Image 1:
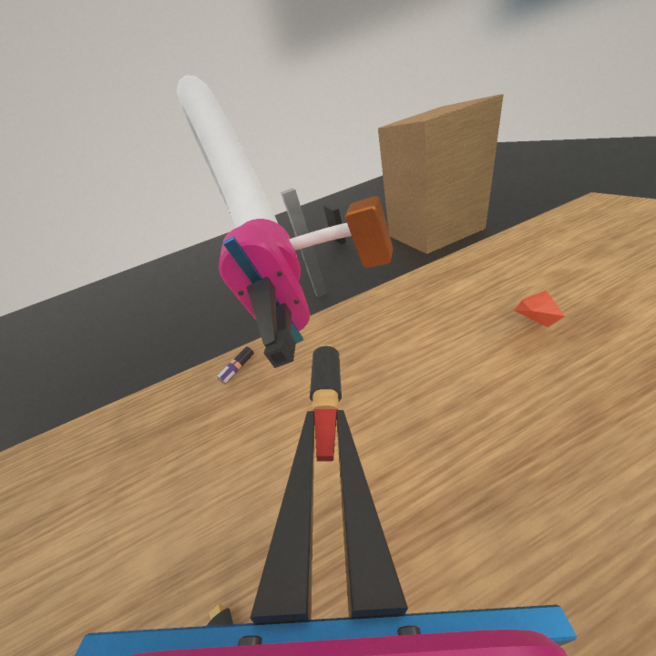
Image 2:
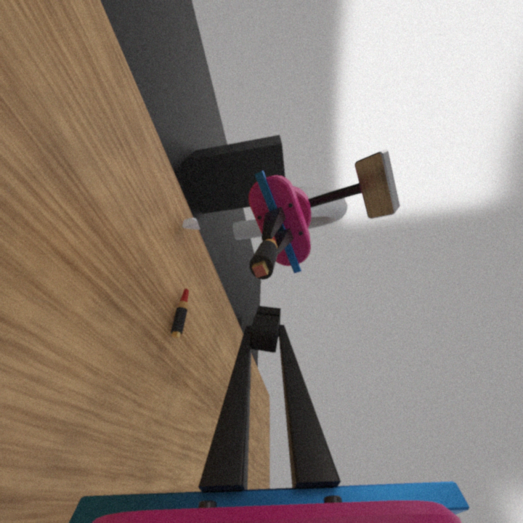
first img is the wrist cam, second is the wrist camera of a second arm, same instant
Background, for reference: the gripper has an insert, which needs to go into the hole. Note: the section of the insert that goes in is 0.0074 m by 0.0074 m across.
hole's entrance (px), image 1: [278, 357]
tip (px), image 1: [326, 349]
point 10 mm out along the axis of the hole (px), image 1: [276, 367]
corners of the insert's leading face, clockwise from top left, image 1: [320, 344], [331, 344], [331, 353], [320, 353]
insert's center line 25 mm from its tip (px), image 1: [325, 376]
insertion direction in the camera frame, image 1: [-0.04, -0.52, 0.85]
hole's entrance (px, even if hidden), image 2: [269, 315]
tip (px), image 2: [259, 271]
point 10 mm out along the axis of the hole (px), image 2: [271, 306]
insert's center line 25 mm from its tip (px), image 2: [265, 257]
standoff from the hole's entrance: 0.4 mm
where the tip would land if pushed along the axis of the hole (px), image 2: [259, 271]
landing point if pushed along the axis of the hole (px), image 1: [326, 348]
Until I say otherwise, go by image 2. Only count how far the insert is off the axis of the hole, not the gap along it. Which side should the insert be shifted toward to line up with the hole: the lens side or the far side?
the far side
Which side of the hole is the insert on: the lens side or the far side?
the lens side
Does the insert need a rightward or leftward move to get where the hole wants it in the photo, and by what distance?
Rightward, 14.8 mm
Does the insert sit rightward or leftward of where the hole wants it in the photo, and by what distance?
Leftward, 14.8 mm
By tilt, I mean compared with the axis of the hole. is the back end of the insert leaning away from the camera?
yes
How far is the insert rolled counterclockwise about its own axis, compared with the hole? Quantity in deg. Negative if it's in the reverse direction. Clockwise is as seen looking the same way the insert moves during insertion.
-23
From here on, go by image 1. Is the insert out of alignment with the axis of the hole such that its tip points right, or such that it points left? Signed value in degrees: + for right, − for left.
1
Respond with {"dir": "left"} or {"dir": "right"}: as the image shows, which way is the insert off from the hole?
{"dir": "right"}
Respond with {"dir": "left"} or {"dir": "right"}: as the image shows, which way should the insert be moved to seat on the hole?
{"dir": "left"}
